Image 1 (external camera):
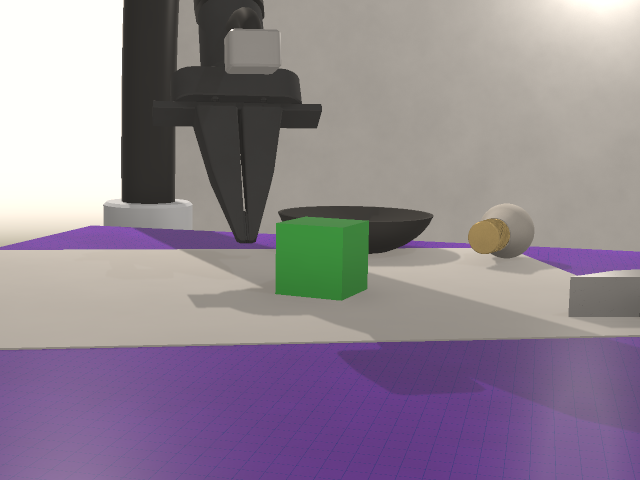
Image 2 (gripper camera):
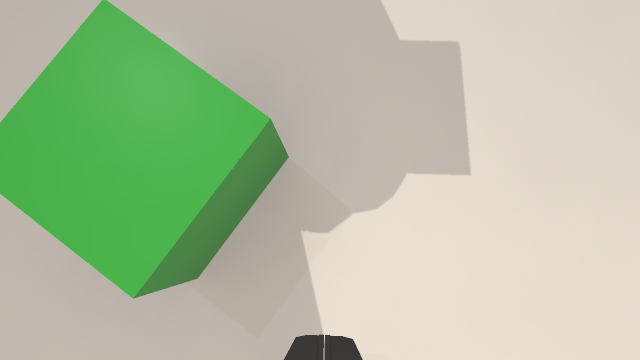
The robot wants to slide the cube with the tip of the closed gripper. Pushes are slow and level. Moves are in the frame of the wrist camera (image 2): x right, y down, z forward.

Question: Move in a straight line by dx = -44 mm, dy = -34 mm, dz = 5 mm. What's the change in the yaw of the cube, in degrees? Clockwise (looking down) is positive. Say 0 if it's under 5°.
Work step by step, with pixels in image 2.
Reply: The push goes from (324, 341) to (143, 192).
In image 2, it goes mostly left.
The center of mass is at (158, 160). Projected to the push's height, it's at (151, 157).
The push's line passes below the center of mass.
Pushing left, below the center of mass, turns it clockwise.
Answer: 25

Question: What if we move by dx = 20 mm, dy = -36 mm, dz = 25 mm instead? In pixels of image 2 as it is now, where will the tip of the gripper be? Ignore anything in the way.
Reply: (395, 183)
